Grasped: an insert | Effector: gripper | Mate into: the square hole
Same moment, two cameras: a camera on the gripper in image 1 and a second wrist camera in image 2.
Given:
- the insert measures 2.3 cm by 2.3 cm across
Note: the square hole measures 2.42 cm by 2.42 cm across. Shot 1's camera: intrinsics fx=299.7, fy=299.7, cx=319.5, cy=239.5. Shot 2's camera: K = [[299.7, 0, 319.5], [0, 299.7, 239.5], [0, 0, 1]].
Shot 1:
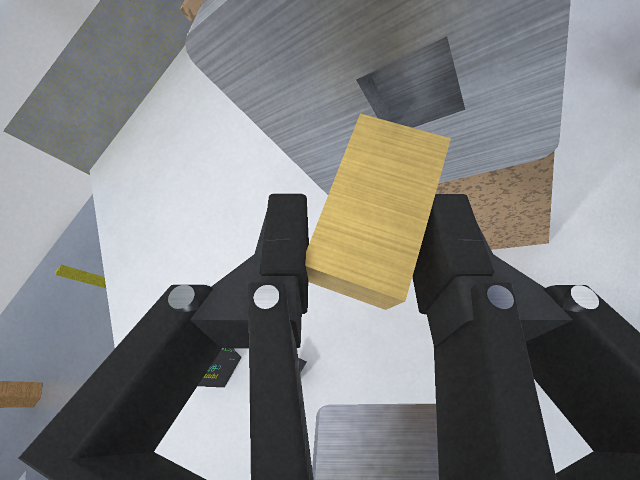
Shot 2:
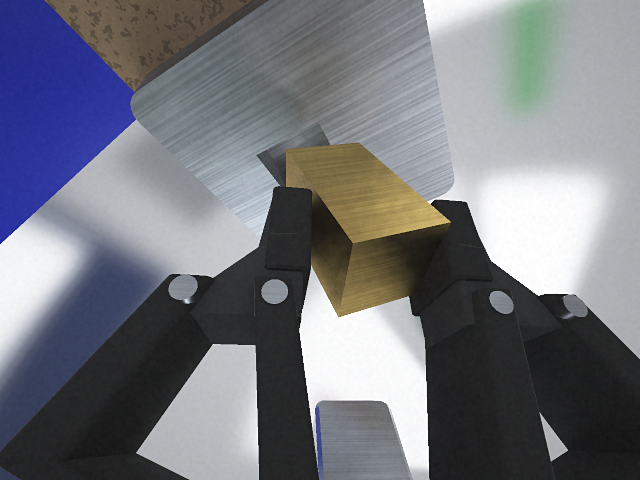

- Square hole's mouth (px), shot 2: (303, 165)

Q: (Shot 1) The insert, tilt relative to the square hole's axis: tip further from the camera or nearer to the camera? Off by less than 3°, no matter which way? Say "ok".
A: Nearer

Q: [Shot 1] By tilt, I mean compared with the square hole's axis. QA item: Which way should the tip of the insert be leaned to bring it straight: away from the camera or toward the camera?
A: The tip should be leaned 4° away from the camera.
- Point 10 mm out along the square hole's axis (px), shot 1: (413, 120)
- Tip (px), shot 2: (320, 180)

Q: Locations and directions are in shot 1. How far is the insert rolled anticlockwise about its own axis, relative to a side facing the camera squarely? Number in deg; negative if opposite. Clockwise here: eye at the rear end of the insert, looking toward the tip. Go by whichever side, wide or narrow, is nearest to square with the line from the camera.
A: -1

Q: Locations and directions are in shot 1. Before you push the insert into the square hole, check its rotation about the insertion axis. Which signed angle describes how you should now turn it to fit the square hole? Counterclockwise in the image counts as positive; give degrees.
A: +33°

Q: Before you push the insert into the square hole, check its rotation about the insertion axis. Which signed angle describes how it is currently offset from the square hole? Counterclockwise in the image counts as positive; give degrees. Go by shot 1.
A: -33°
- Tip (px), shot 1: (395, 152)
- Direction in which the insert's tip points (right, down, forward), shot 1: [0.34, -0.90, 0.27]
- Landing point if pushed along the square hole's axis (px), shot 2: (315, 151)
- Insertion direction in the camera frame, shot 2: [-0.12, -0.74, 0.66]

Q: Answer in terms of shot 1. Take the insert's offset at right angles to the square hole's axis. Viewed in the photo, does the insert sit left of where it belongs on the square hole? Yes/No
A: Yes

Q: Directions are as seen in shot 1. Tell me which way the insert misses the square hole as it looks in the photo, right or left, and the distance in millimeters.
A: Left, 5 millimeters

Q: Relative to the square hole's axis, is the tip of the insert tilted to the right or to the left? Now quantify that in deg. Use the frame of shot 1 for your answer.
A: Right, 16°
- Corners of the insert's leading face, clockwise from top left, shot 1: (360, 113), (450, 138), (422, 183), (353, 162)
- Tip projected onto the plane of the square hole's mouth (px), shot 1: (395, 110)
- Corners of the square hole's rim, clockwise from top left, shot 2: (256, 155), (318, 121), (346, 174), (291, 200)
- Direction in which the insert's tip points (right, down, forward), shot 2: [-0.37, -0.62, 0.69]
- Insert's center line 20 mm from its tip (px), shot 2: (348, 216)
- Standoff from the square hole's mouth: 17 mm
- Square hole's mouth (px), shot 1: (412, 95)

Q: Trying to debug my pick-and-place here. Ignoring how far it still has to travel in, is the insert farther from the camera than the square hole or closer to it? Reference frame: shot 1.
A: Farther

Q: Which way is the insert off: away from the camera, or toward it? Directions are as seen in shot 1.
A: away
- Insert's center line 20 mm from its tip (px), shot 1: (374, 214)

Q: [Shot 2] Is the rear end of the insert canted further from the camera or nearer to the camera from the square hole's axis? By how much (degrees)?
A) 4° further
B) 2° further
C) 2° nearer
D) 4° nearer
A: D

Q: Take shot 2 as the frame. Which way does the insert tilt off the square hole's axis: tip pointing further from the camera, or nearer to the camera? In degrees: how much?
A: Further, 4°

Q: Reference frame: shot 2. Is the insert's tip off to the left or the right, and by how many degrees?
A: The left, 15°
